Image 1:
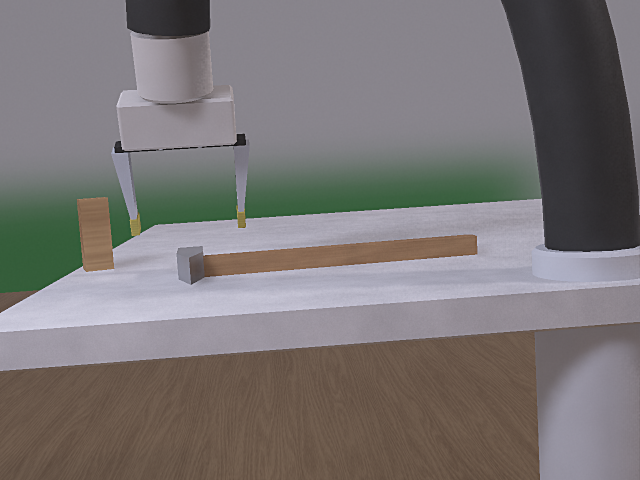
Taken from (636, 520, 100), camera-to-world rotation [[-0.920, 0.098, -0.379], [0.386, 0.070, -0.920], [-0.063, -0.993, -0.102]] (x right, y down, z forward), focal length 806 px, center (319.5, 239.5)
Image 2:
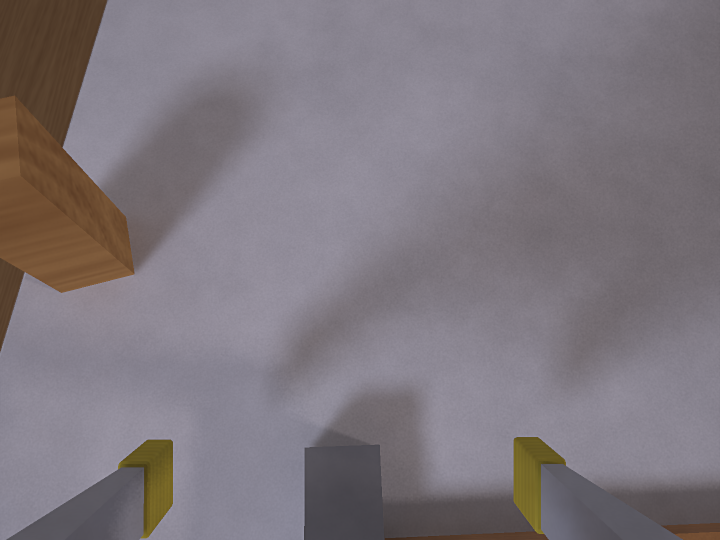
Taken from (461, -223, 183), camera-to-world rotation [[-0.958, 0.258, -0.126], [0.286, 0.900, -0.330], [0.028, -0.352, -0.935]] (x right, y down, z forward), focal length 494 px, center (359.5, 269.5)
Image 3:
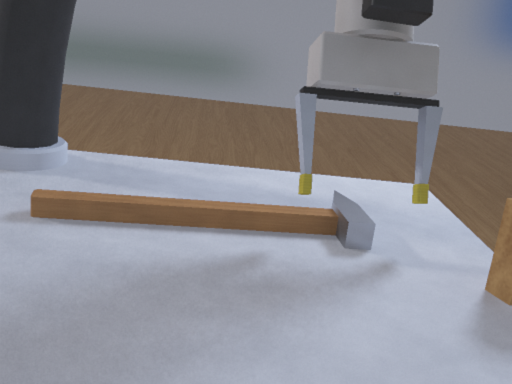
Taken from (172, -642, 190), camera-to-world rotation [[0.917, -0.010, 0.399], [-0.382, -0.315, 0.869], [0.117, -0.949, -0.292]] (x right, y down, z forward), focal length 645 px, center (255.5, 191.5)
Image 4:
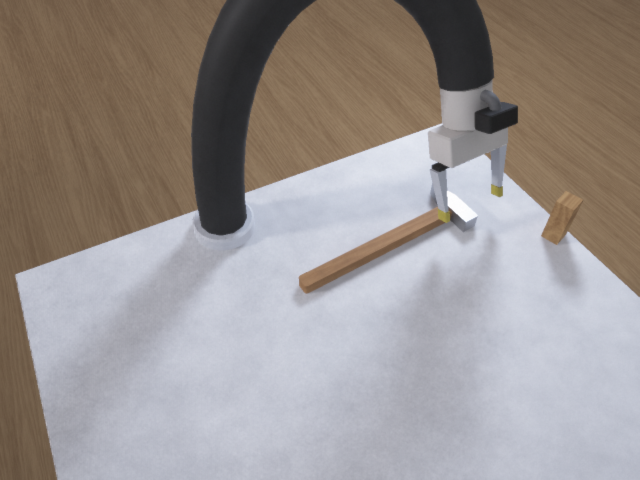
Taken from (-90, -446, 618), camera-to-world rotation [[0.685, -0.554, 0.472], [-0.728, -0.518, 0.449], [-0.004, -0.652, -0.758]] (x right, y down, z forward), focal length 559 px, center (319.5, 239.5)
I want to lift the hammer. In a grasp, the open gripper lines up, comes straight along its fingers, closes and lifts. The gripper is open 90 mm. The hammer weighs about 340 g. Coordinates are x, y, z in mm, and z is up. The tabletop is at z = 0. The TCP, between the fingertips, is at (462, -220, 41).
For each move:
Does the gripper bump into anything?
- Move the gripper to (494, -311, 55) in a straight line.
Yes.
